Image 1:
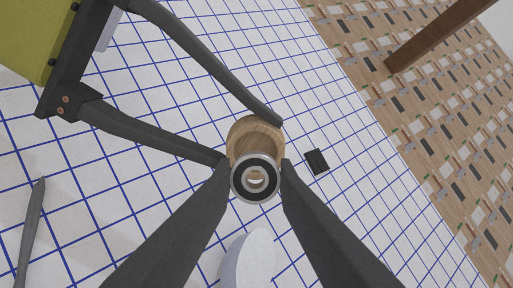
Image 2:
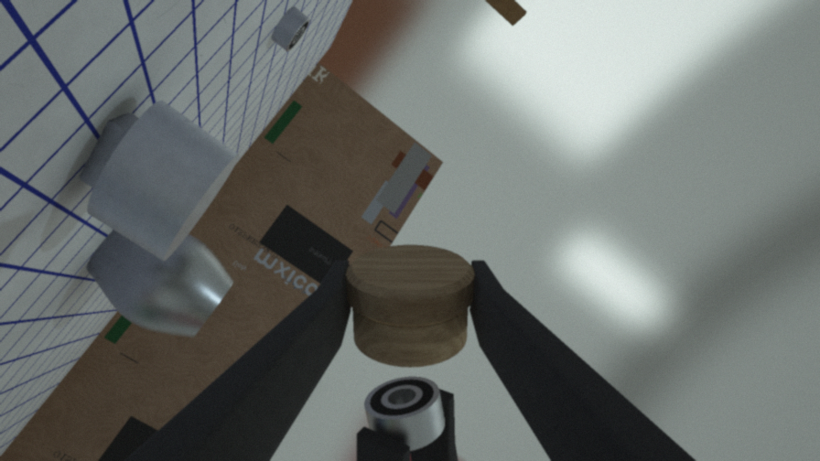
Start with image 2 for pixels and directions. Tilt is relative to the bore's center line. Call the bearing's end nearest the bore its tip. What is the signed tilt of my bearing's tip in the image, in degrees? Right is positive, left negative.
-9.8°

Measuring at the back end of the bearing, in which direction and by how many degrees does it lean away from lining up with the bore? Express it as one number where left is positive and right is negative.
-9.8°

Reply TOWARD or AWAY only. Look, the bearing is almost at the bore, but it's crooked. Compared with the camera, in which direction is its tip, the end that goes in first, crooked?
AWAY

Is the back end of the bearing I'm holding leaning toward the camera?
Yes.

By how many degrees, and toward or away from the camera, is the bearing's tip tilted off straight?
6.8 degrees, away from the camera.

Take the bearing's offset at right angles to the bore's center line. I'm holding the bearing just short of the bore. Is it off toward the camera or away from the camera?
It's off away from the camera.

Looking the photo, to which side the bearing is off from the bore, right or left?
Left

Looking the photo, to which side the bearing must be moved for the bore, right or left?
Right

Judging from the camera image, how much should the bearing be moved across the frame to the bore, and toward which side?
2.8 mm toward the right
